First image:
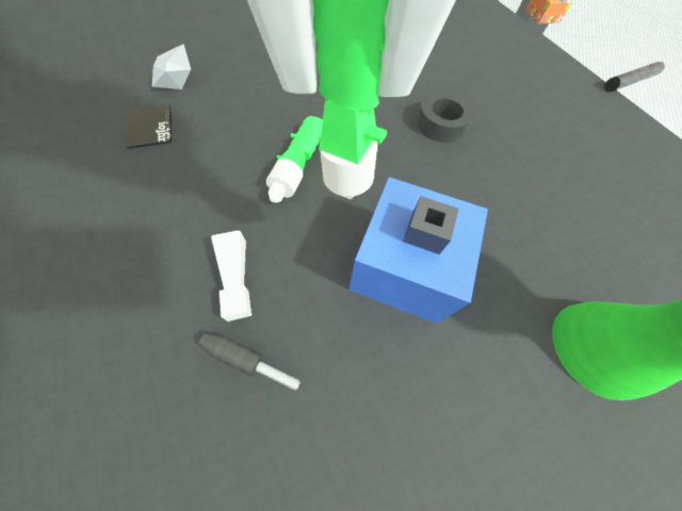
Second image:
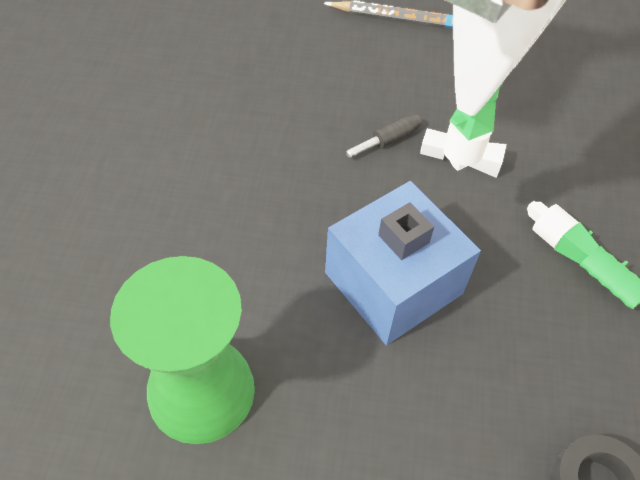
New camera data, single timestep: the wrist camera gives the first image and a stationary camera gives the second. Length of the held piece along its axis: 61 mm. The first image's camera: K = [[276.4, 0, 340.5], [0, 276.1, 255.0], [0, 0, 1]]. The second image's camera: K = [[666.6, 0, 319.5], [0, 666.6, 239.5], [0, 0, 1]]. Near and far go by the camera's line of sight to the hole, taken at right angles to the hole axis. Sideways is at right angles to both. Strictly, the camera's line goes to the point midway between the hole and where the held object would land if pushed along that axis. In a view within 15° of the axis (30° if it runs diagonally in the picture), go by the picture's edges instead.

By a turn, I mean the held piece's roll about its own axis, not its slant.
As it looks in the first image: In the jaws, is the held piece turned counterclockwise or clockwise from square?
Clockwise
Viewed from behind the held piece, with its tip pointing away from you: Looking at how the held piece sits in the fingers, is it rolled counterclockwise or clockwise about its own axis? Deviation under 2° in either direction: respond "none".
Clockwise
